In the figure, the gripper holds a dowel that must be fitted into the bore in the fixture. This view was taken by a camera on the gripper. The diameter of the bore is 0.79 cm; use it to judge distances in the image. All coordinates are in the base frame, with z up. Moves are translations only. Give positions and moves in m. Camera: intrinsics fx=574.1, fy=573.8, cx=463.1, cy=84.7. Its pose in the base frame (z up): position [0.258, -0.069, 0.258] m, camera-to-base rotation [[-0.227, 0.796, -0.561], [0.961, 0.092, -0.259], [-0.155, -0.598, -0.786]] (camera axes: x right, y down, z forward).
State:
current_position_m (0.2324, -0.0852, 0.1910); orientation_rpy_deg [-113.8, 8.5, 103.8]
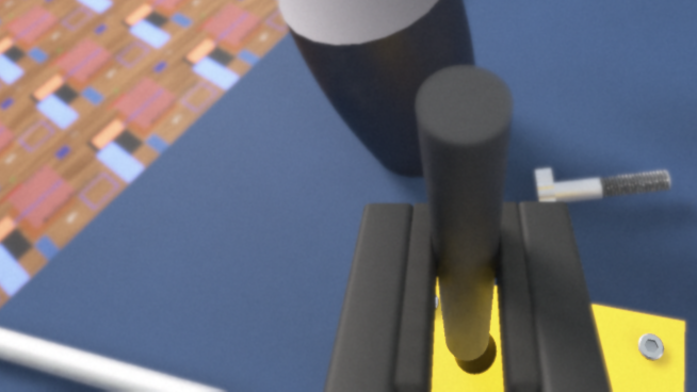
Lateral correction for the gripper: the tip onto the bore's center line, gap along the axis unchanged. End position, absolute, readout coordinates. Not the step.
(0.2324, -0.0852, 0.1910)
